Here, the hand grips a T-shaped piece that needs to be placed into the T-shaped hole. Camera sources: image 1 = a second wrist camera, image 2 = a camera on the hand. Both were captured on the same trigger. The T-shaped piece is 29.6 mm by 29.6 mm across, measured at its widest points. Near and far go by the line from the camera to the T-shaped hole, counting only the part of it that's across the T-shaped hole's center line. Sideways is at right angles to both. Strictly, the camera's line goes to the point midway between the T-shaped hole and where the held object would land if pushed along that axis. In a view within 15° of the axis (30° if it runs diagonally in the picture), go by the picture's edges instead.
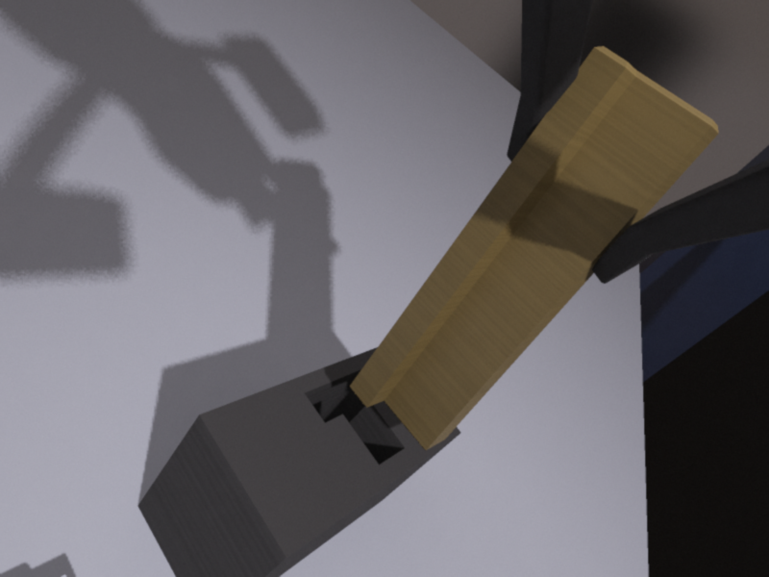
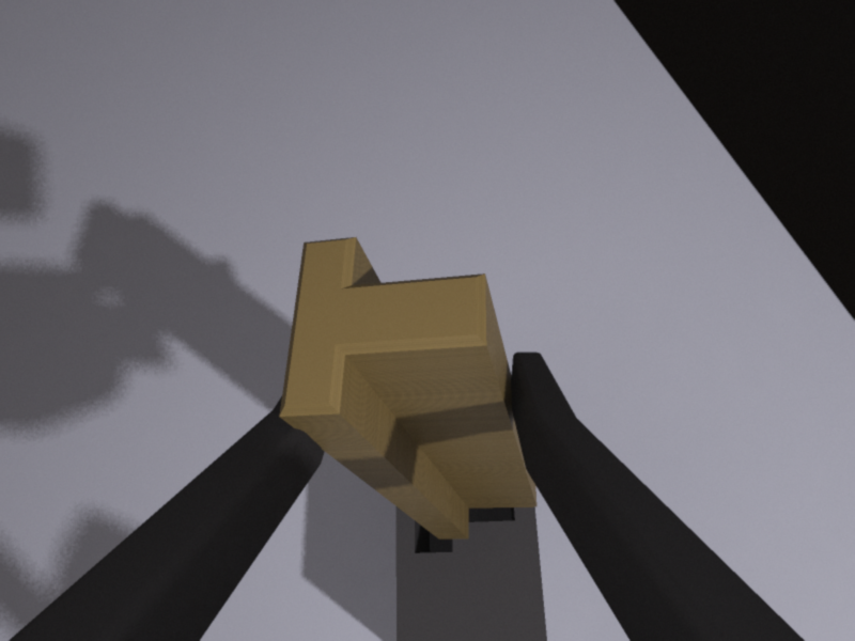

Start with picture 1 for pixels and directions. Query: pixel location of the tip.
(403, 411)
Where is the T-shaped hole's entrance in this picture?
(363, 416)
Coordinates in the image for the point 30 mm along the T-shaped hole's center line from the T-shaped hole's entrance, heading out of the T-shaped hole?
(412, 366)
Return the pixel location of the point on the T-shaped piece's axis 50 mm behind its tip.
(493, 301)
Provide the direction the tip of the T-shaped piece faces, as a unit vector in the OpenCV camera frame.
[-0.50, 0.74, 0.45]
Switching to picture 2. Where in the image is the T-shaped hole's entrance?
(463, 498)
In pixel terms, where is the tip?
(487, 489)
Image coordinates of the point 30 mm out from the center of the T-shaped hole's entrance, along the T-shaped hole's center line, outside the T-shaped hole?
(457, 482)
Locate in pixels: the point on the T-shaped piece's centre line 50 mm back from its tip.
(461, 443)
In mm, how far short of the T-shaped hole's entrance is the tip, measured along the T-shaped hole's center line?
16 mm
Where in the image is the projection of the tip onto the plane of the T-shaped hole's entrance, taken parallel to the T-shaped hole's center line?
(488, 497)
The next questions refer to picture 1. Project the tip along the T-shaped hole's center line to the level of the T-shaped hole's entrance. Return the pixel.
(378, 436)
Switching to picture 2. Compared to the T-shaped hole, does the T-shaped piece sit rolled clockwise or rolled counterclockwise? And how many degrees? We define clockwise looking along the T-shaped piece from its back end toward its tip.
Clockwise, 2°
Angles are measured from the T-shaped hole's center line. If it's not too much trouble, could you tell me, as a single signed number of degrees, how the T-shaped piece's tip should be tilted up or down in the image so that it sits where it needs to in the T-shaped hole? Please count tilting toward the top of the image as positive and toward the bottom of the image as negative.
+3°
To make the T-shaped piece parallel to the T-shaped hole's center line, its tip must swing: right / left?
Left
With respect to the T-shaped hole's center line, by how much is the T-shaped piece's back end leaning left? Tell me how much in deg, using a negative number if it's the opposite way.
+6
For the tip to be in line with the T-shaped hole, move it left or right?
Left
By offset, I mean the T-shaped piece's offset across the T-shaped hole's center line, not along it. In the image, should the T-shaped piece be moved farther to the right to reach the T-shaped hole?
No
